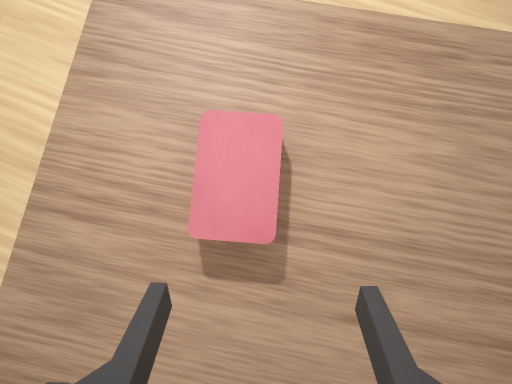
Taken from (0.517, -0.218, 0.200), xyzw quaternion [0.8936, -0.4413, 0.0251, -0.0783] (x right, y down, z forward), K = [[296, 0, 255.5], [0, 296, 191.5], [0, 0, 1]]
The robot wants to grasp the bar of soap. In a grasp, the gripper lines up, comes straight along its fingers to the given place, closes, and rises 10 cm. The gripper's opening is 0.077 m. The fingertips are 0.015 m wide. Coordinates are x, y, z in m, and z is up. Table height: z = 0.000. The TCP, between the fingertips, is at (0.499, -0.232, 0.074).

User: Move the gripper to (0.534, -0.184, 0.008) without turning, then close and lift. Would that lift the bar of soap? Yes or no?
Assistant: Yes
